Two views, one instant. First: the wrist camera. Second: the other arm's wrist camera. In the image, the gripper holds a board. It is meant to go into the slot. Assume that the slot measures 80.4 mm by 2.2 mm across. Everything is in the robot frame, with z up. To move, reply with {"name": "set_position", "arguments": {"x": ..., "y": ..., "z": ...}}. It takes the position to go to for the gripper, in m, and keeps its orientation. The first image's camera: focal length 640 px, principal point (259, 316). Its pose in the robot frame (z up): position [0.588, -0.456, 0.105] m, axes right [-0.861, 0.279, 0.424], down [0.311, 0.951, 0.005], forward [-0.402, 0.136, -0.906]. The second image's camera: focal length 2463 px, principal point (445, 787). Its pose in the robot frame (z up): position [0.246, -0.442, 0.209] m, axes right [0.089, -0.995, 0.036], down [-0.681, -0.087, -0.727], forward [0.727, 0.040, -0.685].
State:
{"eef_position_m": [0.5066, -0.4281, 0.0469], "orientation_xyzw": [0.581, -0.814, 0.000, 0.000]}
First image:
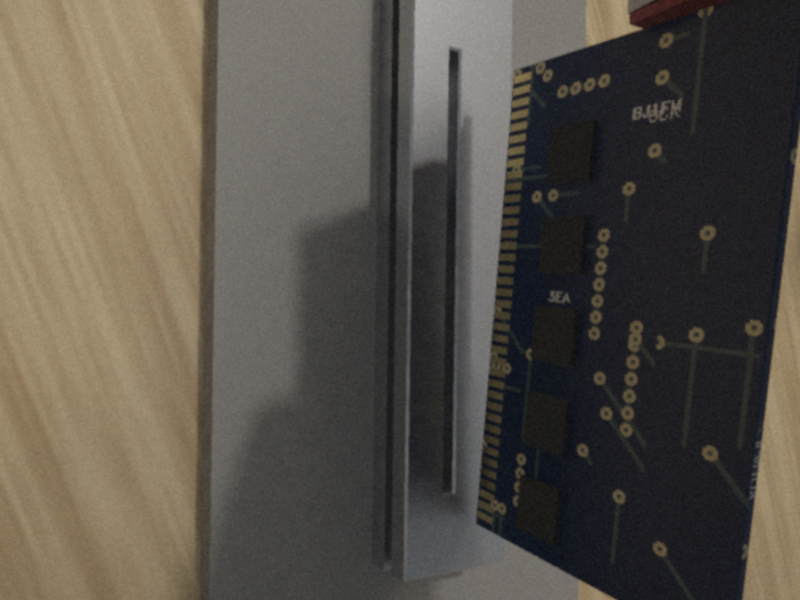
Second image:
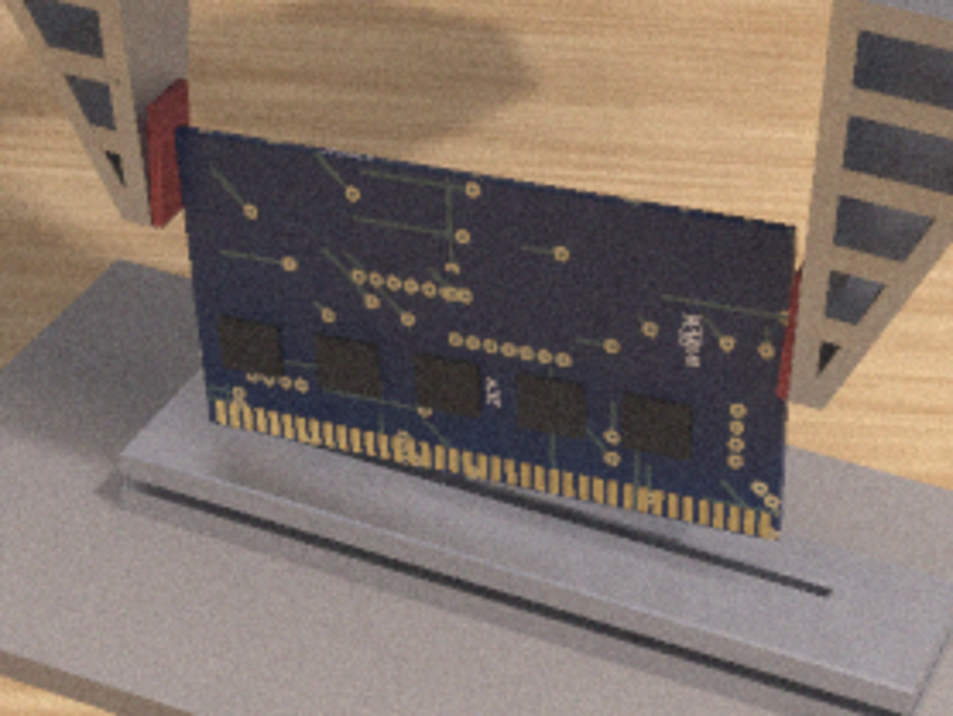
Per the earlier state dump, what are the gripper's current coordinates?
[0.5066, -0.4281, 0.0469]
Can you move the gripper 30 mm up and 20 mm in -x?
{"name": "set_position", "arguments": {"x": 0.4866, "y": -0.4281, "z": 0.0769}}
